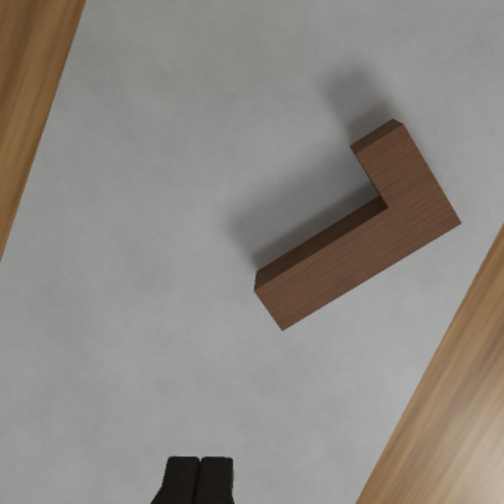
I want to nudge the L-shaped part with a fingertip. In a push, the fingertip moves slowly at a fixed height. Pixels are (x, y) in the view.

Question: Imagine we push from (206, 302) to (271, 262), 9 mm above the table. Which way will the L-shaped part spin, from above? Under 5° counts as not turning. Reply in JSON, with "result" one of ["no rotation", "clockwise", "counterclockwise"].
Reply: {"result": "no rotation"}
